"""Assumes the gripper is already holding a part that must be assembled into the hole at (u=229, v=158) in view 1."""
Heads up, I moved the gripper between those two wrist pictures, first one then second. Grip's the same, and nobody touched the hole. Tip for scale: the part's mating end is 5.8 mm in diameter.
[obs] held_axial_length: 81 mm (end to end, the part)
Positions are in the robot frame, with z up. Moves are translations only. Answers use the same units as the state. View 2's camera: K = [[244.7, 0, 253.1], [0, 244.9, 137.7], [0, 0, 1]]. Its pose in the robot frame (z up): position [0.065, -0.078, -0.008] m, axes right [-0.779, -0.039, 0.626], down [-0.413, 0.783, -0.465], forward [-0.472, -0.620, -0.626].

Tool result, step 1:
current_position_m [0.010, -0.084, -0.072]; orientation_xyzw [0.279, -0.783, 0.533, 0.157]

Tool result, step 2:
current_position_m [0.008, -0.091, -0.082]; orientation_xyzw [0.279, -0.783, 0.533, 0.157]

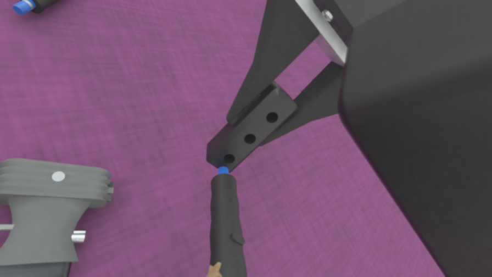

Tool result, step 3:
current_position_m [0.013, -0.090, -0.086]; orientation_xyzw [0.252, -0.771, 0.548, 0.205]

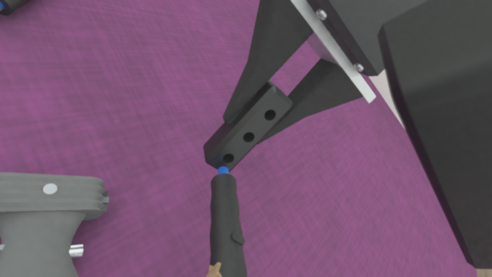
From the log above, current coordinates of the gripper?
[0.013, -0.090, -0.086]
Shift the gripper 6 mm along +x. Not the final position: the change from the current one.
[0.006, 0.000, 0.000]
